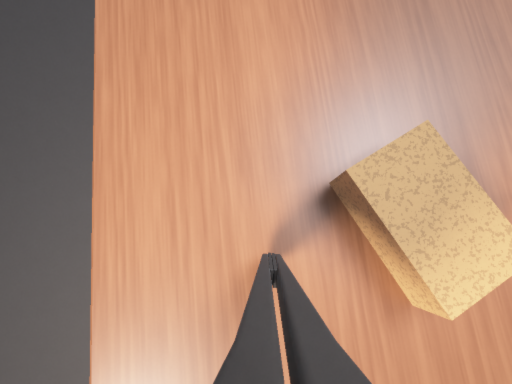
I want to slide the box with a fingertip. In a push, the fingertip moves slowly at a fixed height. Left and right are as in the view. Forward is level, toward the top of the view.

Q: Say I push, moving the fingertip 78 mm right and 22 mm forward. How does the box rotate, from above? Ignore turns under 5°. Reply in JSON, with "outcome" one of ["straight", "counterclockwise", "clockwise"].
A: {"outcome": "straight"}

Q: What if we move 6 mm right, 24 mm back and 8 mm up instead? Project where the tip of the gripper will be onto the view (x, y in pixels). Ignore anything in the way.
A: (284, 315)

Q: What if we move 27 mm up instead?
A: (275, 265)
